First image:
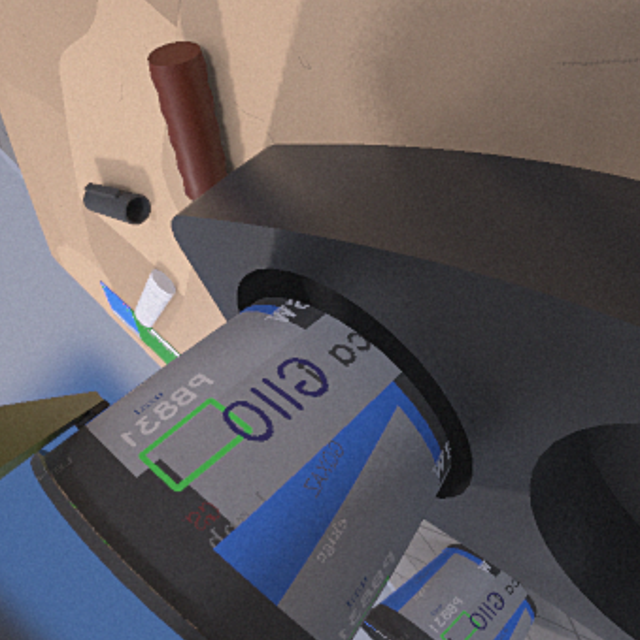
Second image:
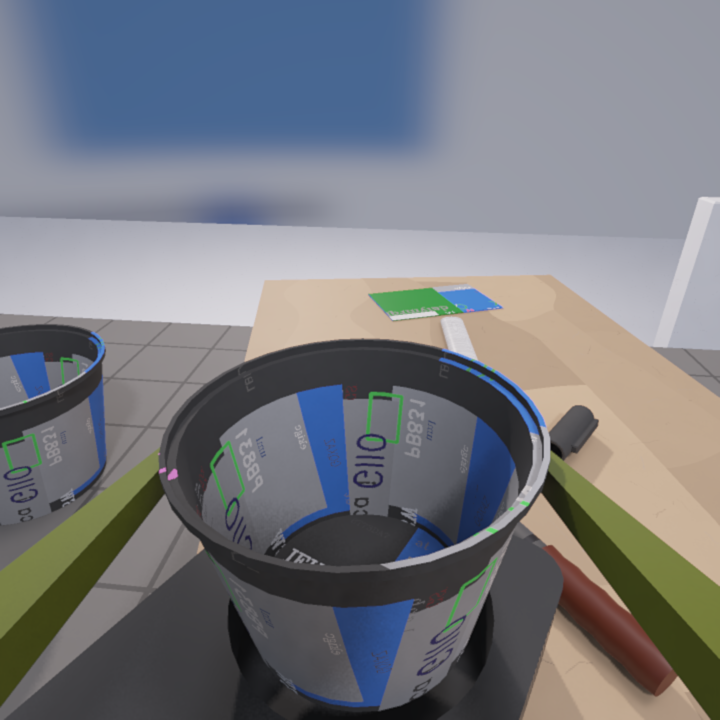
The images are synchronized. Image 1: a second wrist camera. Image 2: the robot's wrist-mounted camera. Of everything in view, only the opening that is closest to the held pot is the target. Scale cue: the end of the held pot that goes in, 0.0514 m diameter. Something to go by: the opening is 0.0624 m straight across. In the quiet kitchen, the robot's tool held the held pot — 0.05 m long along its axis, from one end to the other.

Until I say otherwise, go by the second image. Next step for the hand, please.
Tilt the held pot's back end 2.3° to the right, pivoting on its leading end. Then guide it straight in.
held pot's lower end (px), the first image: [344, 395]
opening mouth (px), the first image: [346, 392]
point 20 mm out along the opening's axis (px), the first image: [279, 461]
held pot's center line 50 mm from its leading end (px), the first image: [173, 583]
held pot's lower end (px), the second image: [361, 594]
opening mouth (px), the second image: [360, 592]
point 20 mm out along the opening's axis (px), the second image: [361, 532]
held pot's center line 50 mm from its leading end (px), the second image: [354, 418]
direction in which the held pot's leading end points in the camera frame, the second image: [0.03, 0.89, 0.46]
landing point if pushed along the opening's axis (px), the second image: [361, 597]
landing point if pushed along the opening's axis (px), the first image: [348, 391]

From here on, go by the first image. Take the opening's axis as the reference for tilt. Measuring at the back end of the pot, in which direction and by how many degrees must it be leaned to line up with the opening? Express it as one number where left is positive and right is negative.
+2.2°
